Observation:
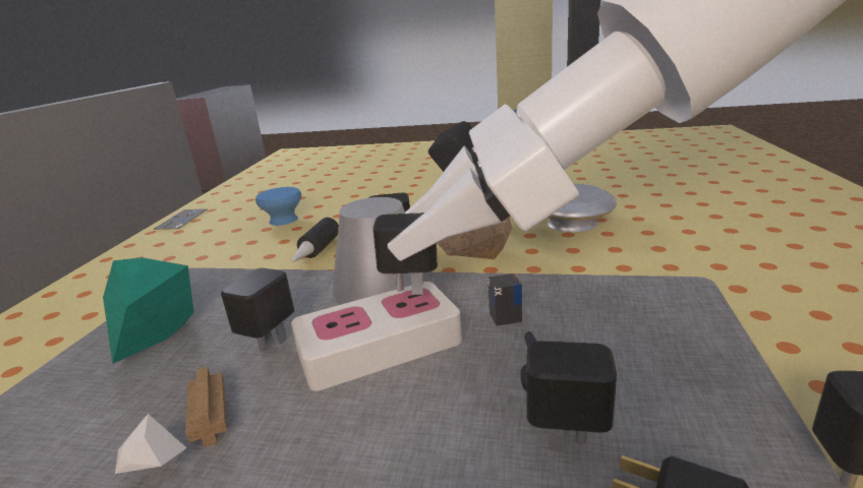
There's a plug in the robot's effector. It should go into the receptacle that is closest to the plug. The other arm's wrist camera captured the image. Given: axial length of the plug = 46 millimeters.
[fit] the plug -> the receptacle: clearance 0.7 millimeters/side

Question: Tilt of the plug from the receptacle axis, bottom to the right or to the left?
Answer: Left
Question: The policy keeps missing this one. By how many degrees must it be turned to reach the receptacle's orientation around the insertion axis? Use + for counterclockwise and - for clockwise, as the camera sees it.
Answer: 23.5°
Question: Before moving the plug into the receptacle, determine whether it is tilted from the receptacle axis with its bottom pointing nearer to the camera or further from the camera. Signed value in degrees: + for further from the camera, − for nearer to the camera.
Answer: -0.4
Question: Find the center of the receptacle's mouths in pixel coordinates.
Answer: (410, 302)
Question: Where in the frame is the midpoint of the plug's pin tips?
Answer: (409, 289)
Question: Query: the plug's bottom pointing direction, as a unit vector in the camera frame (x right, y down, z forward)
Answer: [0.05, 0.92, 0.39]
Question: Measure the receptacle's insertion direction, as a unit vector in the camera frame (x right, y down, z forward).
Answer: [0.08, 0.91, 0.40]
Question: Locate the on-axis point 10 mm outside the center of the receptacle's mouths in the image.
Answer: (408, 288)
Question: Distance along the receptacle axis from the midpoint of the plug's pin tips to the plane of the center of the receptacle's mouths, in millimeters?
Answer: 8.8 mm
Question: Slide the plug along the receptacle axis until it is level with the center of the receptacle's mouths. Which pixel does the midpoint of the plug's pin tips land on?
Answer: (411, 302)
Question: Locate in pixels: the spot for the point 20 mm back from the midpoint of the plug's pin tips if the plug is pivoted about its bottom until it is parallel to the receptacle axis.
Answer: (406, 260)
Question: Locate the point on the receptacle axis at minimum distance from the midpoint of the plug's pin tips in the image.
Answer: (408, 289)
